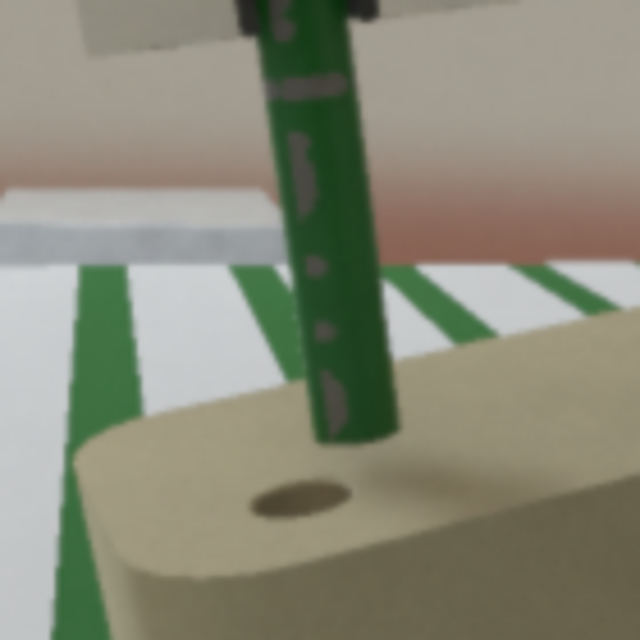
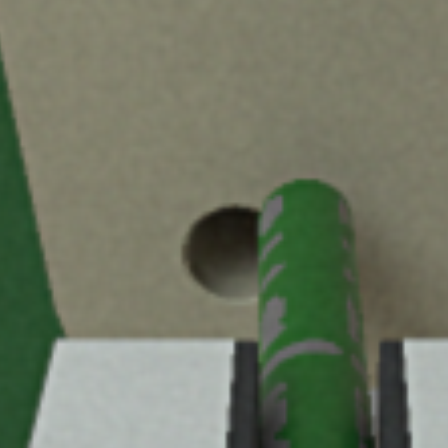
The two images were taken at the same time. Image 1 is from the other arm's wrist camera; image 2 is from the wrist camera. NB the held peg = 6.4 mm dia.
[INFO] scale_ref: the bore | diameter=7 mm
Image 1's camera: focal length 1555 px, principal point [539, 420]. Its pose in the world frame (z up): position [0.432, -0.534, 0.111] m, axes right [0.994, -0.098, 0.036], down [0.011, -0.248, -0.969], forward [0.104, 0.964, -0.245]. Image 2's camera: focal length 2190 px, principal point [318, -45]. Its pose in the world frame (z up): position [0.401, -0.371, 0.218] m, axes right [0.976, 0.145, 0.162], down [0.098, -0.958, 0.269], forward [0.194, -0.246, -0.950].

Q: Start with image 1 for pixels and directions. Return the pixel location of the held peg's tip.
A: [357, 432]
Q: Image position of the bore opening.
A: [302, 497]
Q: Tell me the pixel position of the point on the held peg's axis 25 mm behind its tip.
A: [309, 81]
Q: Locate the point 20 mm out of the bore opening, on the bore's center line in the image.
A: [253, 216]
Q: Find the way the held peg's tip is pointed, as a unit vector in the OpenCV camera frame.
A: [0.10, 0.95, 0.28]
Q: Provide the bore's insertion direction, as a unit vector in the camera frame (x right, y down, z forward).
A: [0.11, 0.95, 0.31]
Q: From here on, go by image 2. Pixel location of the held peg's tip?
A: [305, 223]
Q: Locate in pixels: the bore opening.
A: [236, 255]
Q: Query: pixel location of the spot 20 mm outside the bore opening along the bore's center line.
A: [224, 397]
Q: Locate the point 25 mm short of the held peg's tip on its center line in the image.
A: [314, 399]
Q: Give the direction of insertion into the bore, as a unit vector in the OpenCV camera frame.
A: [0.00, -0.30, 0.95]
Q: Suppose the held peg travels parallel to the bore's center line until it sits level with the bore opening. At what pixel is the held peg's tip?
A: [306, 206]
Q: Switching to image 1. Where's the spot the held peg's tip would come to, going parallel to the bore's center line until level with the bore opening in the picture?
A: [363, 469]
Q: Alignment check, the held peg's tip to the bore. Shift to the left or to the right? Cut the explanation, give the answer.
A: left
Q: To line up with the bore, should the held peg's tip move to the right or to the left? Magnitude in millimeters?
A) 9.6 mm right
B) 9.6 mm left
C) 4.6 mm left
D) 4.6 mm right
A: C
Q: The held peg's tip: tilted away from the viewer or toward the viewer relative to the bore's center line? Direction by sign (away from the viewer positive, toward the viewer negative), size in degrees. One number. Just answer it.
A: -1.1
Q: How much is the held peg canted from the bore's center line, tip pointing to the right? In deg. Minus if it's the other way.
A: -1.3
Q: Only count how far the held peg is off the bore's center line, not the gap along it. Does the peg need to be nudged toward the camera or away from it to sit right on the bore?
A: Toward it
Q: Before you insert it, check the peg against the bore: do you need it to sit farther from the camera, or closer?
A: Closer
